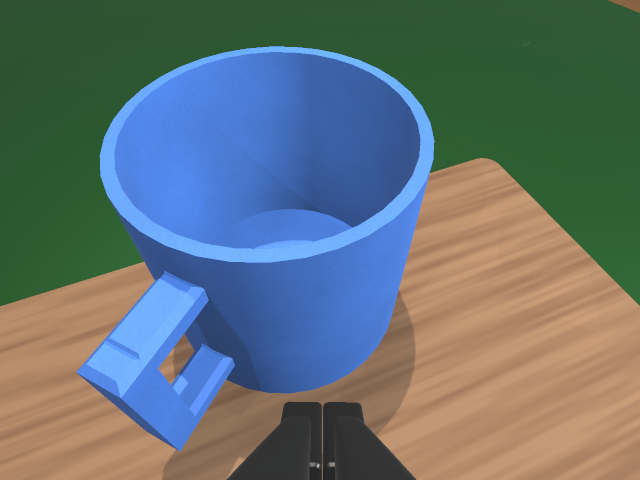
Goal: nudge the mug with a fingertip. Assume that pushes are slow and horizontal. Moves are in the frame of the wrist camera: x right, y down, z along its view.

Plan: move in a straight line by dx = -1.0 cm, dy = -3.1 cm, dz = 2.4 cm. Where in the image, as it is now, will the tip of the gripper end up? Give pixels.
(289, 297)

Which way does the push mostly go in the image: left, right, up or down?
up

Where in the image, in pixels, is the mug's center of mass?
(274, 250)

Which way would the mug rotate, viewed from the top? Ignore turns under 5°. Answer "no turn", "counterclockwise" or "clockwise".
no turn

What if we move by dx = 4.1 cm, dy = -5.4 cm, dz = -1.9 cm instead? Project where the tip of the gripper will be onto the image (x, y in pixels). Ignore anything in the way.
(521, 215)
